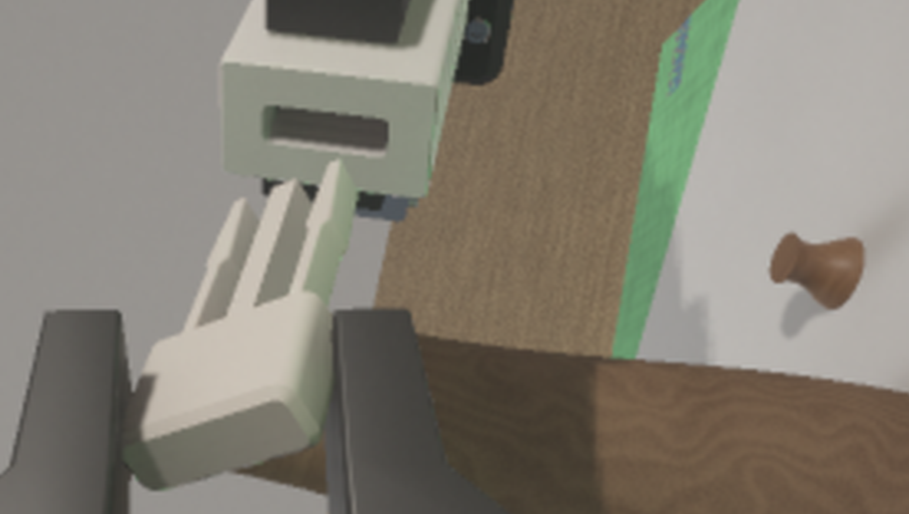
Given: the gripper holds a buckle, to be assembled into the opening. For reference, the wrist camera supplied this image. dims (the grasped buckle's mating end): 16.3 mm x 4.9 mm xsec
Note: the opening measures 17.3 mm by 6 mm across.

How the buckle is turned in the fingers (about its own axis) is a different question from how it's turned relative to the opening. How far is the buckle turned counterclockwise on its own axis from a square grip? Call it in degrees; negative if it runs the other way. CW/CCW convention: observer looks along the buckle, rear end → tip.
+30
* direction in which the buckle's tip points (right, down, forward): [0.20, -0.62, 0.76]
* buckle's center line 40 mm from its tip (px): [223, 412]
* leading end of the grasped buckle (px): [295, 197]
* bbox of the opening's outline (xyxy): [262, 104, 389, 158]

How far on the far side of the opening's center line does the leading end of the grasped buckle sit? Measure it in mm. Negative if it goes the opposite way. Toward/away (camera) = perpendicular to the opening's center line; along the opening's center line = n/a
-4.3

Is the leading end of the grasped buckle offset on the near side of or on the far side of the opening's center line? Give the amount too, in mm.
near side, 4.3 mm
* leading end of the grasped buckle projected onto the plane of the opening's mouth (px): [329, 103]
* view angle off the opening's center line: 32°

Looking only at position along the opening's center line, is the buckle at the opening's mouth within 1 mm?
no
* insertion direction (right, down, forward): [0.23, -0.65, 0.72]
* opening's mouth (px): [324, 131]

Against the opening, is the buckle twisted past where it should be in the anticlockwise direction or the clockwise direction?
anticlockwise

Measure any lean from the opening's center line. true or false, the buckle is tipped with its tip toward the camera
false

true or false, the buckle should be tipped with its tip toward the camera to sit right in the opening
true
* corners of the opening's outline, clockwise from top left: [262, 104], [389, 119], [386, 158], [262, 142]
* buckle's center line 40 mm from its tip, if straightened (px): [212, 424]
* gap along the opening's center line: 22.9 mm
